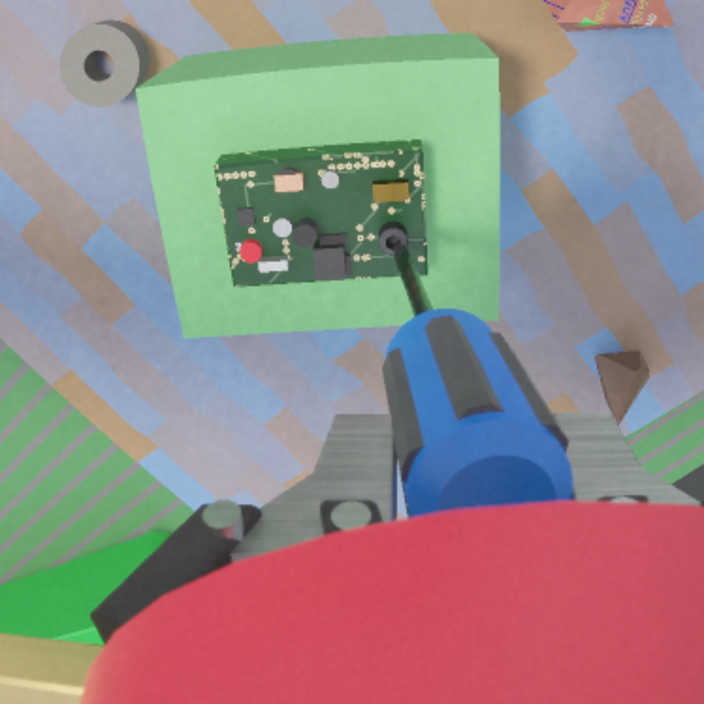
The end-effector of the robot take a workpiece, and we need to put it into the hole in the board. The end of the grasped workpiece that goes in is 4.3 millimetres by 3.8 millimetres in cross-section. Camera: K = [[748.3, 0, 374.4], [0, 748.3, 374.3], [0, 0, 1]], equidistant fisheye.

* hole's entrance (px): (393, 242)
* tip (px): (399, 250)
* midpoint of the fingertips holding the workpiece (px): (473, 440)
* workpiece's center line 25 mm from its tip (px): (408, 273)
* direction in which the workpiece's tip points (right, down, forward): [-0.06, -0.39, 0.92]
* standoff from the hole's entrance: 4.0 mm
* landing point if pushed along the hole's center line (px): (399, 244)
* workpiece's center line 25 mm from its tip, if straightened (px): (401, 289)
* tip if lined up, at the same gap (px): (393, 248)

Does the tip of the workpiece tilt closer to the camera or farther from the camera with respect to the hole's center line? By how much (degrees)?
10° farther

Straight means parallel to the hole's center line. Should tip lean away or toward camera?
toward

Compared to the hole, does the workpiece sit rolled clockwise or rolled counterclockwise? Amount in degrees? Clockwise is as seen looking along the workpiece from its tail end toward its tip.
Hard to tell from this view: somewhere between 26° clockwise and 6° counterclockwise. I'd look again from closer, or from another side.

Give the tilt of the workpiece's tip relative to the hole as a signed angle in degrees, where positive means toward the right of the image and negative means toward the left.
-4°

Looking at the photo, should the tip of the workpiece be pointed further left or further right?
It should be pointed further right.
